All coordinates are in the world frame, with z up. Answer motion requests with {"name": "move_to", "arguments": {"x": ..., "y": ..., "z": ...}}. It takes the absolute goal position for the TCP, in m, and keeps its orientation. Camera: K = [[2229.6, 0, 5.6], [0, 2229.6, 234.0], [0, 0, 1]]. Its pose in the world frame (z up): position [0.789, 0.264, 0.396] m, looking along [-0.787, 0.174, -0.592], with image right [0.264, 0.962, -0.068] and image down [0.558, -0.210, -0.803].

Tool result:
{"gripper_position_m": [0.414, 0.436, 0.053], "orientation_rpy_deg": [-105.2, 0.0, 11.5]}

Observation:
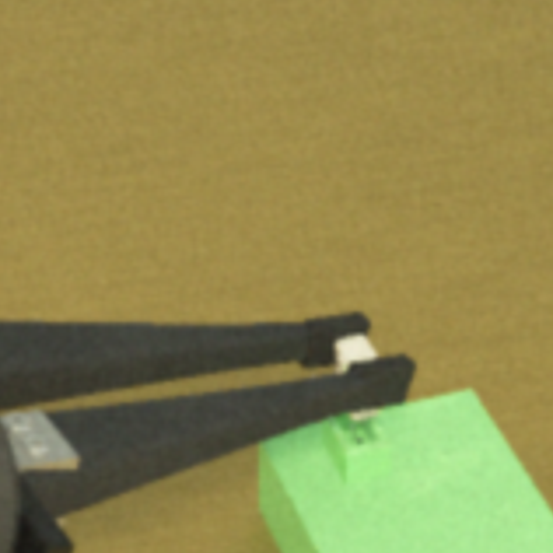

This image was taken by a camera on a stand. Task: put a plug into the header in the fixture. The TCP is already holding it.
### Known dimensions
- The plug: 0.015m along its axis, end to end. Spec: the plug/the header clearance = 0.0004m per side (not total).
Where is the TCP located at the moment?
[0.414, 0.436, 0.053]
